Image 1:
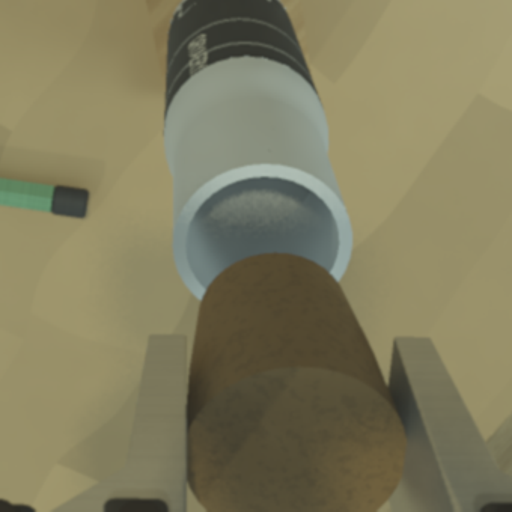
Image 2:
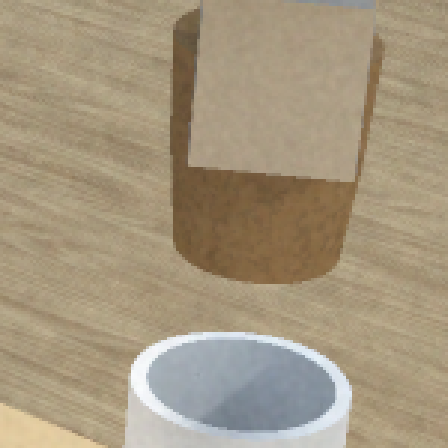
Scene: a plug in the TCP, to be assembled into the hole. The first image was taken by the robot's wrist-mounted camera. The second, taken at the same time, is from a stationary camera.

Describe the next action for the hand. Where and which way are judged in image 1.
It's lined up and straight, so guide it straight in.
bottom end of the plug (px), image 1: [272, 317]
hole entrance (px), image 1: [262, 245]
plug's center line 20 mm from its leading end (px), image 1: [285, 396]
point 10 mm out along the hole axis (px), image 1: [266, 273]
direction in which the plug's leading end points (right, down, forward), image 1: [0.01, -0.41, 0.91]
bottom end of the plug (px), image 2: [257, 245]
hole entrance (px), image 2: [241, 383]
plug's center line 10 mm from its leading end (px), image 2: [263, 183]
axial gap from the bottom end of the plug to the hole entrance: 23.1 mm
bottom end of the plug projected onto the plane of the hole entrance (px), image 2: [242, 383]
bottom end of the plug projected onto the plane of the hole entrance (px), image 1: [261, 245]
